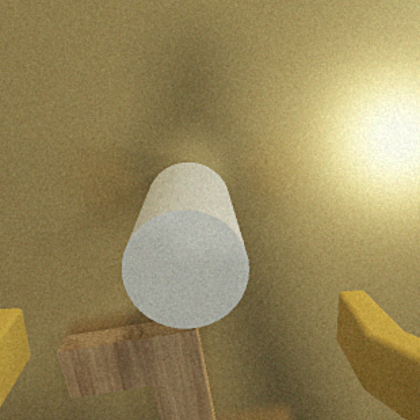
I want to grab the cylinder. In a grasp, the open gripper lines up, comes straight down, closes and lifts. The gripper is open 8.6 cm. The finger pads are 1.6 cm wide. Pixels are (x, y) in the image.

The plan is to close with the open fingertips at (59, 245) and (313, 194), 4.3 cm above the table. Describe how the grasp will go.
It's held firmly, and lifts cleanly.
